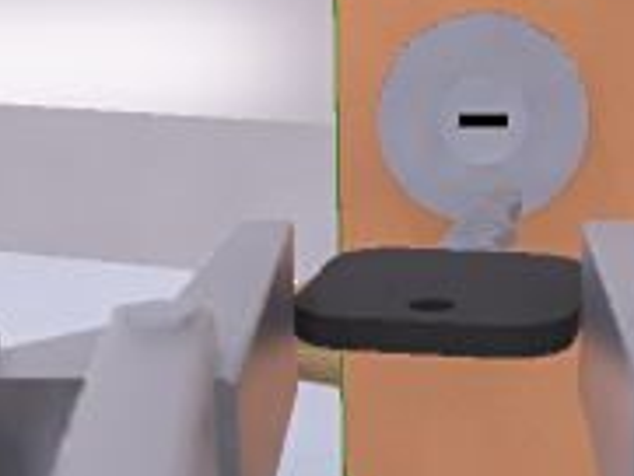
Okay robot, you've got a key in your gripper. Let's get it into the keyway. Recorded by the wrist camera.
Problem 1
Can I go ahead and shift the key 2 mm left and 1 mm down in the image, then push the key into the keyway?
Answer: No. Tilt the key's tail end 10° right, pivoting on its tip. Then make that move, and push it straight in.

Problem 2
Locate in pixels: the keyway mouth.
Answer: (482, 120)

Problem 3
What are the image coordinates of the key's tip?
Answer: (512, 195)

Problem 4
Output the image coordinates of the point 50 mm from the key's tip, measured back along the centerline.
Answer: (434, 317)

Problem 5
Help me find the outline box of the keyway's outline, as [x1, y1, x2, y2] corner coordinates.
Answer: [457, 113, 507, 128]

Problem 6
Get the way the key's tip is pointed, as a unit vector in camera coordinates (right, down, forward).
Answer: [0.18, -0.29, 0.94]

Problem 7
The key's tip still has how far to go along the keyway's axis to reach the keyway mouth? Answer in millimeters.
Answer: Unclear from nearly end-on: probably 36 to 62 mm. A side view would settle it.

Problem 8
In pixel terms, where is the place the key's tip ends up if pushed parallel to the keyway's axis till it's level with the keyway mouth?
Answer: (495, 111)
